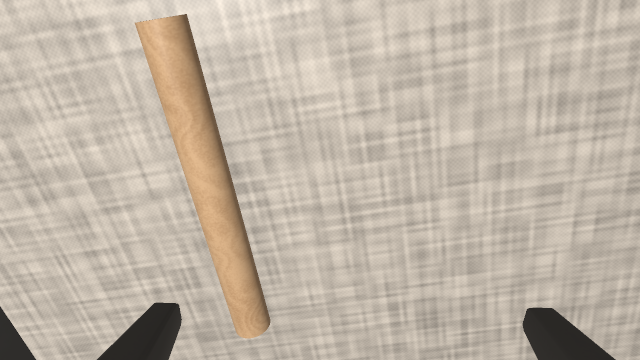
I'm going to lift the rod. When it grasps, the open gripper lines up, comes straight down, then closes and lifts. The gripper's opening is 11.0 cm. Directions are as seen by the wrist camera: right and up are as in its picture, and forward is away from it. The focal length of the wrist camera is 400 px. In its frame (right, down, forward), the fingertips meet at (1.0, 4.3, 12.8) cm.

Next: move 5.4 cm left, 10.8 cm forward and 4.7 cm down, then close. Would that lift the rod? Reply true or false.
false

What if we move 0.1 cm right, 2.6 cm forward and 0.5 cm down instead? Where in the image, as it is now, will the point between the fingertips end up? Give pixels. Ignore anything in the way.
(348, 305)

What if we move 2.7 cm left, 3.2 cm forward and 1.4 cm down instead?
(277, 322)

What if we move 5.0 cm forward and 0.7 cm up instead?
(343, 260)

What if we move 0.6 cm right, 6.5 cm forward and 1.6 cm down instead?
(352, 301)

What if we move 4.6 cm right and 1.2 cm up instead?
(496, 276)
